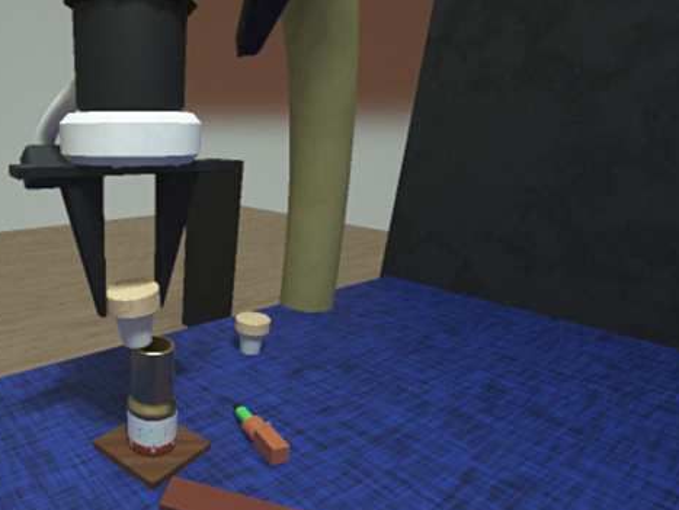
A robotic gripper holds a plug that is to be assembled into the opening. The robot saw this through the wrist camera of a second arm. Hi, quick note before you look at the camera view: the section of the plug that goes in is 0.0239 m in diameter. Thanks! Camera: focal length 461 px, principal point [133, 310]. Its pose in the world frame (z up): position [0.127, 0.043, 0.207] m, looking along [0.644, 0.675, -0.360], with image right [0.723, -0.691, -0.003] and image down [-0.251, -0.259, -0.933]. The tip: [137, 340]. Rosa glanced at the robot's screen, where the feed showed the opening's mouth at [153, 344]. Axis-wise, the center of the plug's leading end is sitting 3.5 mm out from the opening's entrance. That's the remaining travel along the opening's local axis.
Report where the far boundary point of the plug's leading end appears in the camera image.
[137, 333]
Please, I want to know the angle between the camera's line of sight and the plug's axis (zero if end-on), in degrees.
62
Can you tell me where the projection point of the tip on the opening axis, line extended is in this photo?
[153, 339]
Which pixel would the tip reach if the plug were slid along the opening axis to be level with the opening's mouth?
[137, 345]
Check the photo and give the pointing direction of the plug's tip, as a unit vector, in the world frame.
[0.11, -0.03, -0.99]
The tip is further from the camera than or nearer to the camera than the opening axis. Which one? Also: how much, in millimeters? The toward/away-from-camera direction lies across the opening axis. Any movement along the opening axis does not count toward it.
2.3 mm nearer
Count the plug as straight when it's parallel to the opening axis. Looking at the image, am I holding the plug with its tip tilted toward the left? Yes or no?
No
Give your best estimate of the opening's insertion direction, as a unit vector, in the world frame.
[0.00, 0.00, -1.00]
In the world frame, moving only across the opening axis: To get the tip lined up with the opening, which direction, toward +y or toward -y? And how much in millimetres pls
5.7 mm -y
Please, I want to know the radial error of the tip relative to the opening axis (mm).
10.5
